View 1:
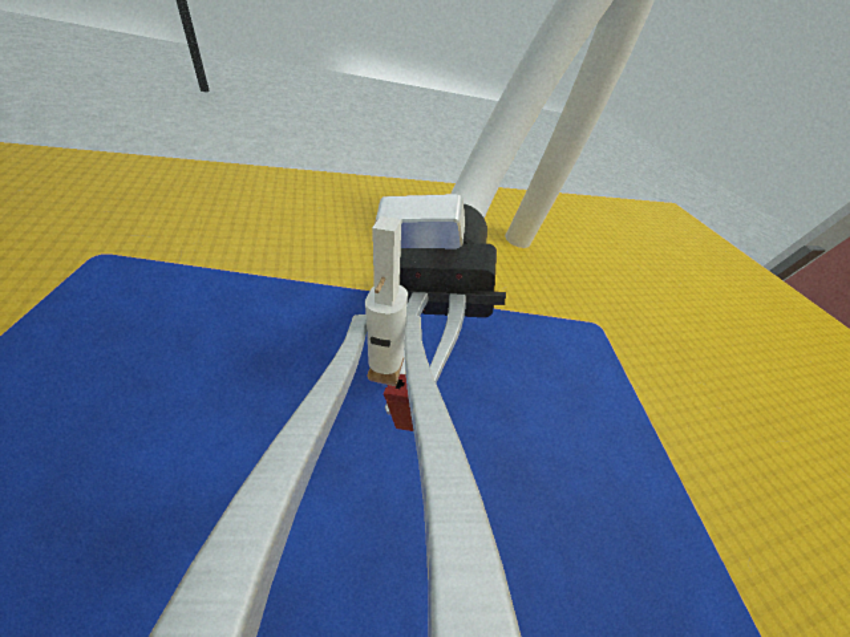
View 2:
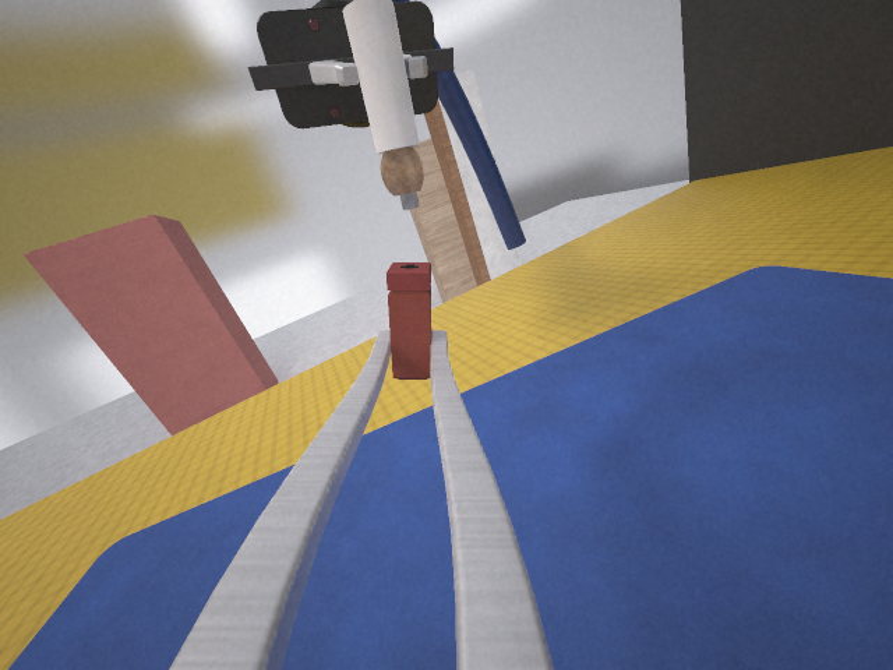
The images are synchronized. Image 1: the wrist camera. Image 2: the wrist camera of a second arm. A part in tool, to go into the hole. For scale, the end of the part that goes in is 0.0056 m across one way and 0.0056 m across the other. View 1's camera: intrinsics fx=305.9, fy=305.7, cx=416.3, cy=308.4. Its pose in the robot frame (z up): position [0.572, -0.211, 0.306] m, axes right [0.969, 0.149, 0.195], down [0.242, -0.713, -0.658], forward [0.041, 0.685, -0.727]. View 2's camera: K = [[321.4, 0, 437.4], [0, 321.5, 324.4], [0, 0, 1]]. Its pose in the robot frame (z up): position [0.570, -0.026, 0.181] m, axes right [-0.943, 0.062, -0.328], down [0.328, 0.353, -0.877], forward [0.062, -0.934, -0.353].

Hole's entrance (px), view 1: [399, 384]
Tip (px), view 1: [386, 382]
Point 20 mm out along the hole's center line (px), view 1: [392, 360]
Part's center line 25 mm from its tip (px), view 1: [386, 345]
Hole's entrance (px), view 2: [409, 266]
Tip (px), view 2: [411, 208]
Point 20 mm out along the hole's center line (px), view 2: [407, 201]
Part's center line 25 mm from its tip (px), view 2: [393, 122]
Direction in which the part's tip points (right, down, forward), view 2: [0.19, 0.88, 0.44]
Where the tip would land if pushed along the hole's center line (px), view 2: [413, 260]
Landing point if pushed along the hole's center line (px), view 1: [393, 402]

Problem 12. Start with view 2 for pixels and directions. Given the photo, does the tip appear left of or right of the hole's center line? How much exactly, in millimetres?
1.2 mm right

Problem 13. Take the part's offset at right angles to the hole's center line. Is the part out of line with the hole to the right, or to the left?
right

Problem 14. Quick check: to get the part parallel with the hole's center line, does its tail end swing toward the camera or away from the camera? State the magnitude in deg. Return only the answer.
3° away

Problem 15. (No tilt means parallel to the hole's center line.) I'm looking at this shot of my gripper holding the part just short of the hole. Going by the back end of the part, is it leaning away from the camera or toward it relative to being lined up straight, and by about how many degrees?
Toward the camera, 3°

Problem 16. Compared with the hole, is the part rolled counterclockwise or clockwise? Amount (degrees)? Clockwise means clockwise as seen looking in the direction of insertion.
Can't tell exactly from this view: probably between 6° clockwise and 27° counterclockwise. I'd look again from closer, or from another side.

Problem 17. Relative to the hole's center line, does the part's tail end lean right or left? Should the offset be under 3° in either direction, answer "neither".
Left

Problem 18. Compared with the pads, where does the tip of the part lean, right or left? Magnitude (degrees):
3° right

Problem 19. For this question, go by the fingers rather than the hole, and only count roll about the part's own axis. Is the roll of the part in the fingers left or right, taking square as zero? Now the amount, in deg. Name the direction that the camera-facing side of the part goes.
Unclear from this view: probably between 30° left and 3° right. A closer look or another angle would help.

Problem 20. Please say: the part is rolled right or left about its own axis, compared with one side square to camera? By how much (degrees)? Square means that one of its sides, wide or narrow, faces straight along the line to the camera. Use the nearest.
Unclear from this view: somewhere between 14° left and 25° right. A closer look or another angle would help.

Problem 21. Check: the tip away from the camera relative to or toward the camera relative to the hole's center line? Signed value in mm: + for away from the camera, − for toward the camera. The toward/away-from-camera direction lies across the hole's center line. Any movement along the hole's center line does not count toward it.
10.5

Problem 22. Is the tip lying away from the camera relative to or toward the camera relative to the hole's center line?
Away

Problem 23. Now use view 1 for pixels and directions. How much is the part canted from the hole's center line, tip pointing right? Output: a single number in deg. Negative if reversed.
-11

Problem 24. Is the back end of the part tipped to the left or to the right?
right

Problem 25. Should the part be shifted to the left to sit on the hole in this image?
No

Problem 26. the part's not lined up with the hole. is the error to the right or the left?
to the left

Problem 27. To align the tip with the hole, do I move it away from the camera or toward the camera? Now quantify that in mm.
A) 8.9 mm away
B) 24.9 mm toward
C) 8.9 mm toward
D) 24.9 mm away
A

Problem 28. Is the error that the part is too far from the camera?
No
